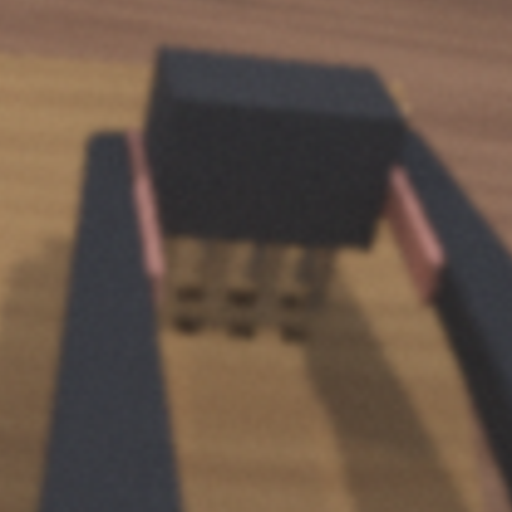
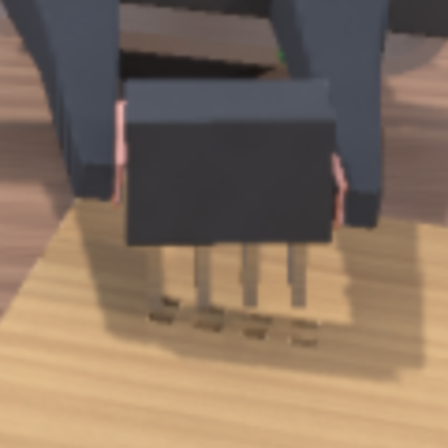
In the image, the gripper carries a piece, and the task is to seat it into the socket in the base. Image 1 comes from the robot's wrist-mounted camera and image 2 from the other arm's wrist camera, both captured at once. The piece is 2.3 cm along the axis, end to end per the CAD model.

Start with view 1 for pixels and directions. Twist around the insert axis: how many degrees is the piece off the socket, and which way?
10°, counterclockwise
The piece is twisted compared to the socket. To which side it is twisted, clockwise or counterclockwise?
Counterclockwise
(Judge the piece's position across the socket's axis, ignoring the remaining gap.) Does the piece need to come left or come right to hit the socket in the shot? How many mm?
Left, 1.3 mm
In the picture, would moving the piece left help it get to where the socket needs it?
Yes
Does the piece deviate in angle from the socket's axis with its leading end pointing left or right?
left
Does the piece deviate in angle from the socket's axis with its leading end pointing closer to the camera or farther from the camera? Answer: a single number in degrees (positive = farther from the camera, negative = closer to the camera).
-7
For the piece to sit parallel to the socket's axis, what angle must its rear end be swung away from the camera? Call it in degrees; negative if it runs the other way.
-7
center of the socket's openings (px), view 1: (215, 311)
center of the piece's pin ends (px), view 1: (231, 290)
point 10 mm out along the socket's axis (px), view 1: (224, 230)
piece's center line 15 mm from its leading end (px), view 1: (264, 154)
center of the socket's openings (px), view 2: (234, 320)
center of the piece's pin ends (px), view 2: (225, 294)
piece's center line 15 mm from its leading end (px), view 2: (227, 166)
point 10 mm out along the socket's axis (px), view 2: (246, 234)
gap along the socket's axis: 0.29 cm
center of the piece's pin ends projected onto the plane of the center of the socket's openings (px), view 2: (222, 318)
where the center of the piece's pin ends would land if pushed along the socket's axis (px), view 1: (228, 312)
